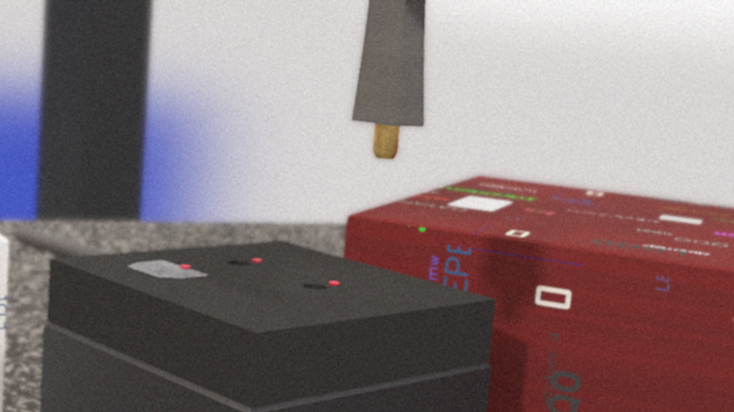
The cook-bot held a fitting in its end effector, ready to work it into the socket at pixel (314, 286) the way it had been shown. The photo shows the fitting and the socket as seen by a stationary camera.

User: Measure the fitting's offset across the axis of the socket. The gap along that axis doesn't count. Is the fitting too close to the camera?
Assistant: Yes.
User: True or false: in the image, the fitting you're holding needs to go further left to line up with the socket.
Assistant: True
